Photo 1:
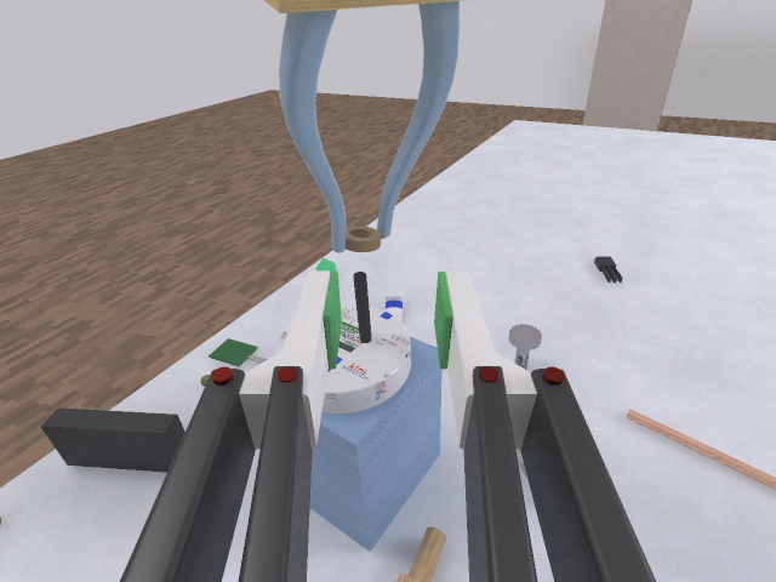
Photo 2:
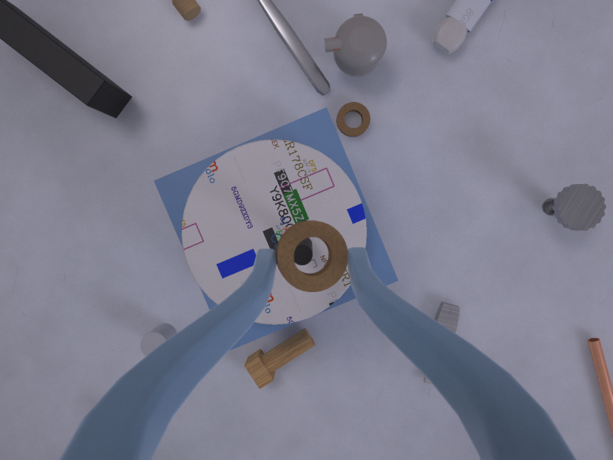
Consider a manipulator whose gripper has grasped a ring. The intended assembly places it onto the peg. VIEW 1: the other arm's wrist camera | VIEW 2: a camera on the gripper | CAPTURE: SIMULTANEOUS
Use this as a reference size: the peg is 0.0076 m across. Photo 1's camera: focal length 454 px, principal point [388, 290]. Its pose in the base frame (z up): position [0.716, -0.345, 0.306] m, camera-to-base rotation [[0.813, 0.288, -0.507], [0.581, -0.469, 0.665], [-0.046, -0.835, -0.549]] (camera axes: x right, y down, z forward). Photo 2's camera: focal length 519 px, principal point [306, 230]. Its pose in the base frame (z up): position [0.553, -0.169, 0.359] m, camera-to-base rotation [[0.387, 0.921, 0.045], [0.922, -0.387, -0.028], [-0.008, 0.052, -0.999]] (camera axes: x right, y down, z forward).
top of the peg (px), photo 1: [359, 275]
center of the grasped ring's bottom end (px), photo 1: [360, 244]
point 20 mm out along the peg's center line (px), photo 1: [356, 243]
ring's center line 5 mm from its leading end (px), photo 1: [360, 235]
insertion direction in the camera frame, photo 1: [0.05, 0.83, 0.55]
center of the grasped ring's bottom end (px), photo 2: [310, 254]
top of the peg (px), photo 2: [302, 255]
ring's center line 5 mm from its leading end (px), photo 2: [312, 256]
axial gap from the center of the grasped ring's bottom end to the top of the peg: 17.8 mm
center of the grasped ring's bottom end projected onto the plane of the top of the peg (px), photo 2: [310, 249]
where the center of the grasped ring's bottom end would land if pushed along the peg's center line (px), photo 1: [362, 272]
